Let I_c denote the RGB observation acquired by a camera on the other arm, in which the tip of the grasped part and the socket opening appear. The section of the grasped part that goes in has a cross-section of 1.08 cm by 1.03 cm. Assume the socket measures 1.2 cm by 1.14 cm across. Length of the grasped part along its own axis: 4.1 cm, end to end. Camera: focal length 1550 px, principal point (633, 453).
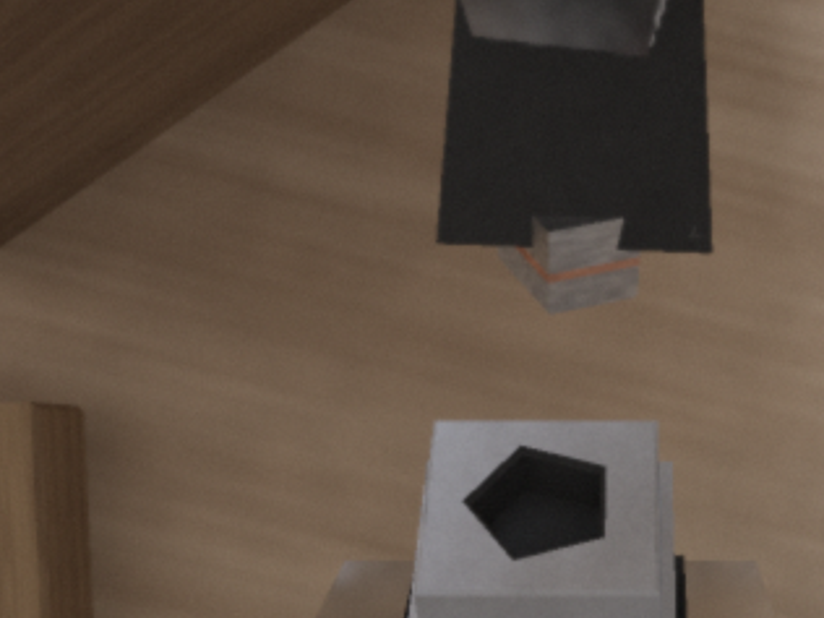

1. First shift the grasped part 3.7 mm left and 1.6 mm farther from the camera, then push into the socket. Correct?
Not yet. Swing the grasped part's back end 2° left and 5° farther from the camera, pivoting on its tip. Then make that move, and slide it straight in.
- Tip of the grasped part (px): (575, 264)
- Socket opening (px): (541, 501)
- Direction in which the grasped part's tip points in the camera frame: [-0.05, 0.61, 0.79]
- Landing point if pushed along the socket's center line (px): (584, 512)
